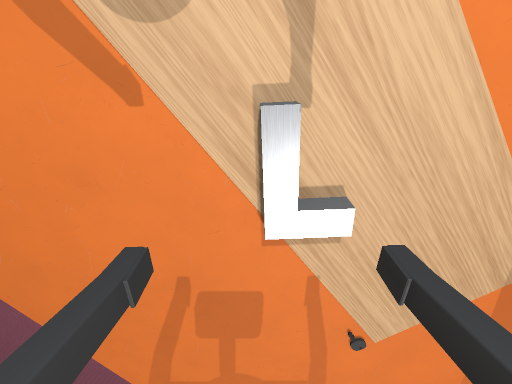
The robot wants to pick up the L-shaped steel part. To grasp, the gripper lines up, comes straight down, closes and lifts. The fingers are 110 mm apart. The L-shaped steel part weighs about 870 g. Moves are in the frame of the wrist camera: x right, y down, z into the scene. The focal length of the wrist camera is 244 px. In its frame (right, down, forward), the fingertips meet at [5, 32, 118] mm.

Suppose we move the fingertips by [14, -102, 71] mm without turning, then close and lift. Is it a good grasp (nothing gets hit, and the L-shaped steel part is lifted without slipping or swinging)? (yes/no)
no

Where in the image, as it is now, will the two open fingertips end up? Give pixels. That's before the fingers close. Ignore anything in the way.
[208, 101] and [350, 101]

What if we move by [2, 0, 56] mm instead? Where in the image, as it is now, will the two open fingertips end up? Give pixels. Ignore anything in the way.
[188, 237] and [342, 236]

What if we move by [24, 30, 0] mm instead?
[201, 320] and [427, 318]

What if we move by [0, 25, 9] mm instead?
[158, 302] and [370, 301]

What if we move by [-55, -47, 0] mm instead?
[37, 162] and [265, 161]

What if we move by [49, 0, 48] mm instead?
[254, 239] and [415, 238]

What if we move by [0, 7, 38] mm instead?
[176, 254] and [348, 253]

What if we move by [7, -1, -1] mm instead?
[166, 257] and [394, 255]
